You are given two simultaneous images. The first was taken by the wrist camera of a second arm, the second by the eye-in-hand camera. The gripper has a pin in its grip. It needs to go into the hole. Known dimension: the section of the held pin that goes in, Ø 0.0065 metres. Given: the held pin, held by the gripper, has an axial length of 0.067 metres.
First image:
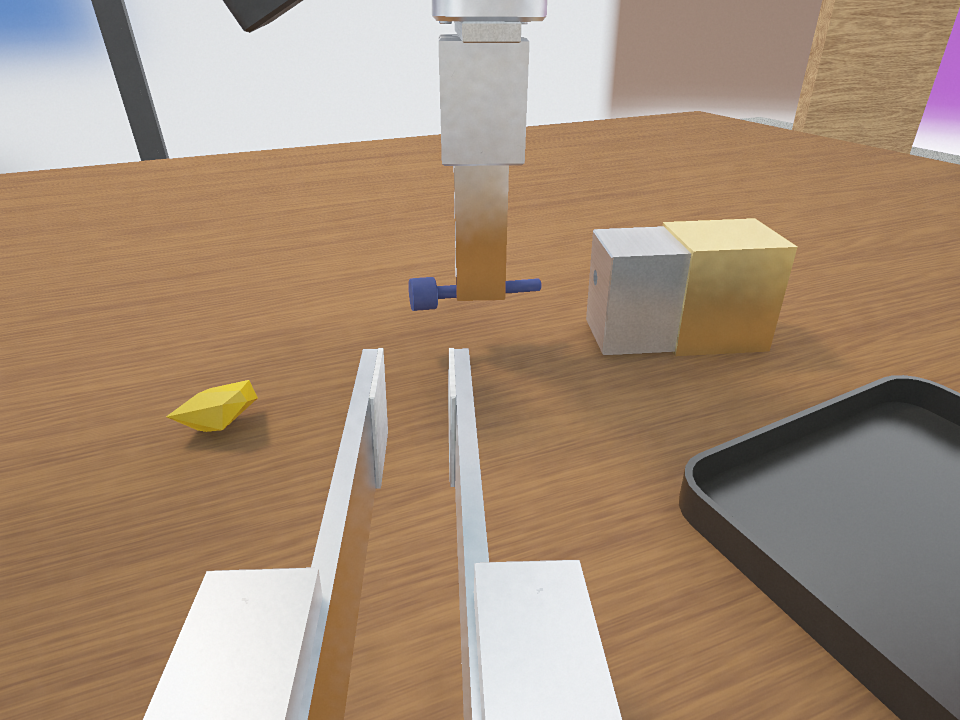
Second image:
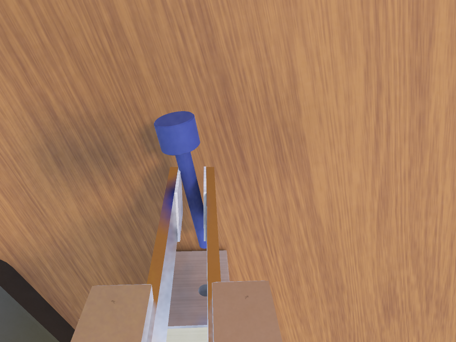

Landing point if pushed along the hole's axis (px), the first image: x=594, y=282

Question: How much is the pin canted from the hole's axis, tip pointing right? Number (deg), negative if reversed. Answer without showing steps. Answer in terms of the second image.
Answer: 11

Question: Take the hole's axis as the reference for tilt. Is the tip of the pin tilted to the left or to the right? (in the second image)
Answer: The tip is tilted to the right.
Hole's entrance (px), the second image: x=206, y=290
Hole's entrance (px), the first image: x=595, y=277
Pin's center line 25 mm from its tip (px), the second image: x=195, y=204
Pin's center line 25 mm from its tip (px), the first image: x=492, y=288
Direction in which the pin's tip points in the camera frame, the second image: [0.15, 0.85, 0.51]
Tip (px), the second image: x=205, y=244

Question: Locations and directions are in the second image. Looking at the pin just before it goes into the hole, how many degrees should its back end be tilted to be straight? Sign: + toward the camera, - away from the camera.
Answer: -3°

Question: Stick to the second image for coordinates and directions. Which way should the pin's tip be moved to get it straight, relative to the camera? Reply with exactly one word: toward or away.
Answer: toward
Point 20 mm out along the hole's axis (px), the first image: x=556, y=279

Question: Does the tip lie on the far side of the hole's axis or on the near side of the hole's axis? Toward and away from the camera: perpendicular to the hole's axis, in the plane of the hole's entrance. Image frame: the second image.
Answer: Far side

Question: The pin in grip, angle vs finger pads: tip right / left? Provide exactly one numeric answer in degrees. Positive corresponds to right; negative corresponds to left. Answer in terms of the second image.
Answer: 11
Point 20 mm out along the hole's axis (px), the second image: x=205, y=261
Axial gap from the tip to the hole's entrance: 29 mm
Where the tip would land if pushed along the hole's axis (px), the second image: x=206, y=286
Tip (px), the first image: x=539, y=284

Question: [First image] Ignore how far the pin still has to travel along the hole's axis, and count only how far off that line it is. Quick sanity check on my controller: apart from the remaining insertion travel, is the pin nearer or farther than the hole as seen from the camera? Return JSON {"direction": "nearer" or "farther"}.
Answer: {"direction": "farther"}
